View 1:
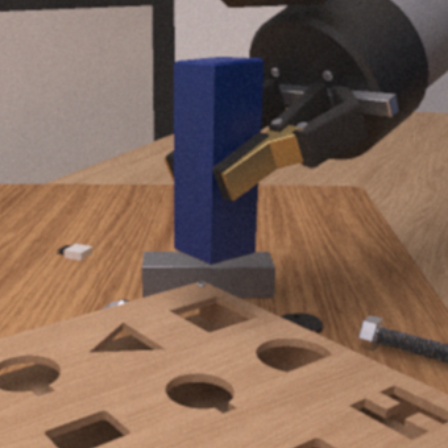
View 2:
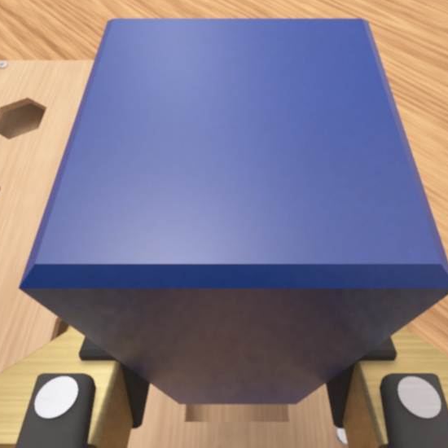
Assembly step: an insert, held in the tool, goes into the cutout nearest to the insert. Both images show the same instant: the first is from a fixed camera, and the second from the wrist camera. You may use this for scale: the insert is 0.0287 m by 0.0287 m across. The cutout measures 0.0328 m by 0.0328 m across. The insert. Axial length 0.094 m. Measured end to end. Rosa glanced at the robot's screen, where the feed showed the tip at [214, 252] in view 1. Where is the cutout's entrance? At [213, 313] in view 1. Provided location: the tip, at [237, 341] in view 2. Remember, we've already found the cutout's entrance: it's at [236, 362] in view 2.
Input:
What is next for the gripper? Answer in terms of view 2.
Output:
It's lined up and straight, so slide it straight in.
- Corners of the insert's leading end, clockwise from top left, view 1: [177, 250], [216, 240], [252, 253], [210, 265]
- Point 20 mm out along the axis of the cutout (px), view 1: [213, 277]
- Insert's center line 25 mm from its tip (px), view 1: [215, 204]
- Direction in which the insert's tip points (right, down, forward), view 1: [0.04, 0.94, 0.33]
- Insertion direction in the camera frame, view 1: [0.05, 0.94, 0.33]
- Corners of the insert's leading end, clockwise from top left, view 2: [192, 291], [282, 291], [290, 399], [185, 399]
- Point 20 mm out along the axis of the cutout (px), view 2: [236, 351]
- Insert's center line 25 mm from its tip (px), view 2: [237, 317]
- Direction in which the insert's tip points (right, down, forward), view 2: [0.00, 0.62, 0.79]
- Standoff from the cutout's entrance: 34 mm
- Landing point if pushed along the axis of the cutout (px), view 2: [237, 362]
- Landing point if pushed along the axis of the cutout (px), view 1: [212, 313]
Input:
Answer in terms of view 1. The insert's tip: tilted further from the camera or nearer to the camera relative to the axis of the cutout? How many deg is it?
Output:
0 degrees
